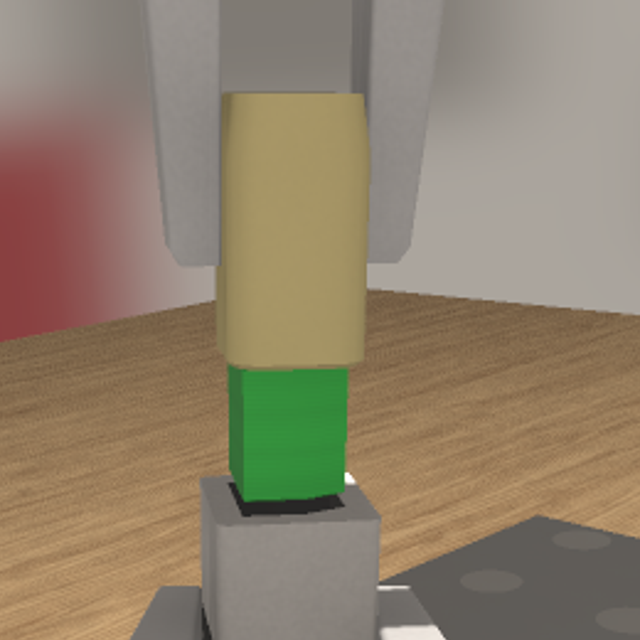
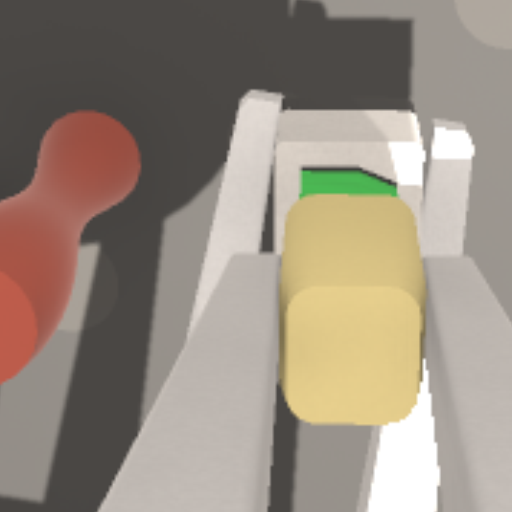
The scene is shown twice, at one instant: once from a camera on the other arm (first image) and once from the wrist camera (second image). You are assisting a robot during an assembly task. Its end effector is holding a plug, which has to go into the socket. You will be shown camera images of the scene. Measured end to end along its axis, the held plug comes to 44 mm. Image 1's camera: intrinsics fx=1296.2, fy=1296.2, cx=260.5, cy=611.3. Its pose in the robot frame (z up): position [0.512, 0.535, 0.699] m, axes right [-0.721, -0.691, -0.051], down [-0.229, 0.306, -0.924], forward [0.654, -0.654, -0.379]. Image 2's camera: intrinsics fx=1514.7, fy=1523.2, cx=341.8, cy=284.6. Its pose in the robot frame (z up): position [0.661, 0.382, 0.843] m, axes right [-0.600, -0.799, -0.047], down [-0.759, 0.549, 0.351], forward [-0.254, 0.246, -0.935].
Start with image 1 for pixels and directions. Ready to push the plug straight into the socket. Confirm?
Yes. It's lined up and straight, so push it straight in.
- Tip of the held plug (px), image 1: (286, 483)
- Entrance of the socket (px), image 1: (286, 496)
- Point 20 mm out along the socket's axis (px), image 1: (288, 331)
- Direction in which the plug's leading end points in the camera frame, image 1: [0.00, 0.93, 0.38]
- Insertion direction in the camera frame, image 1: [0.00, 0.93, 0.38]
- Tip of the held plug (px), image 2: (348, 221)
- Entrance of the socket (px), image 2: (348, 217)
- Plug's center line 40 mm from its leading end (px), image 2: (352, 341)
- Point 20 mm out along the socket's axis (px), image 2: (350, 270)
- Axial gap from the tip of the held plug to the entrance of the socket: 1.6 mm
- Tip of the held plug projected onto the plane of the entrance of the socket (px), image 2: (348, 217)
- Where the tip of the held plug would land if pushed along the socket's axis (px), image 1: (286, 496)
